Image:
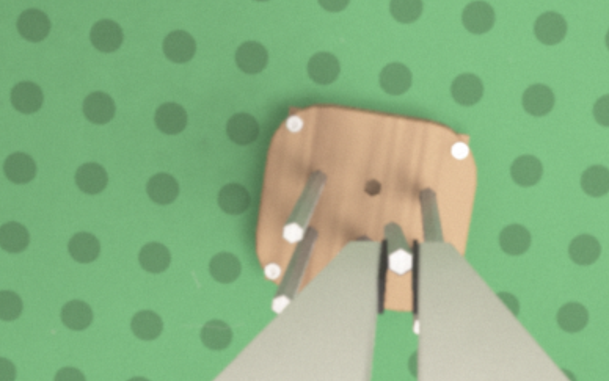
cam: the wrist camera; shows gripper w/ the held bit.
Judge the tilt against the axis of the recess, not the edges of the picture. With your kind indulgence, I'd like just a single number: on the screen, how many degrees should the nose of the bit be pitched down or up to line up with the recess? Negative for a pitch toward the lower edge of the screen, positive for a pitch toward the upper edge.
+8°
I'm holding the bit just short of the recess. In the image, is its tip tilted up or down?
Down
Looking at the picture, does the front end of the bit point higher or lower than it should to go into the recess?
lower
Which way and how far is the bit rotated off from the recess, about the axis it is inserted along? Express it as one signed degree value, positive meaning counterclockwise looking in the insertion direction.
+9°
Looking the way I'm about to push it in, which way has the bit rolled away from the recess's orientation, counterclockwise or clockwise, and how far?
Counterclockwise, 9°.
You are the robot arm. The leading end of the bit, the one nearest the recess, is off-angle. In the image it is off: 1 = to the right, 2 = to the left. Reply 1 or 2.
2
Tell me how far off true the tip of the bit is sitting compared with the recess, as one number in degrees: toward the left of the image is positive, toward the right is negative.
2°
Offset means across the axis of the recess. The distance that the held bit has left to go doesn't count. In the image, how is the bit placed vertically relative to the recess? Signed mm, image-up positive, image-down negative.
-2.6 mm
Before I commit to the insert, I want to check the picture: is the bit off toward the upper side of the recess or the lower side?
It's off toward the lower side in the picture.
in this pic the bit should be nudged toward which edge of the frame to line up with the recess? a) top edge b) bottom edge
a
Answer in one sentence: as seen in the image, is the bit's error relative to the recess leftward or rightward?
Its error is rightward.
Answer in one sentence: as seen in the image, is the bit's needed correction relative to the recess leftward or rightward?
Its needed correction is leftward.
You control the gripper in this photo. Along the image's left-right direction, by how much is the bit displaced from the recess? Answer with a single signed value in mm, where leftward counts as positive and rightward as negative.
-5.0 mm
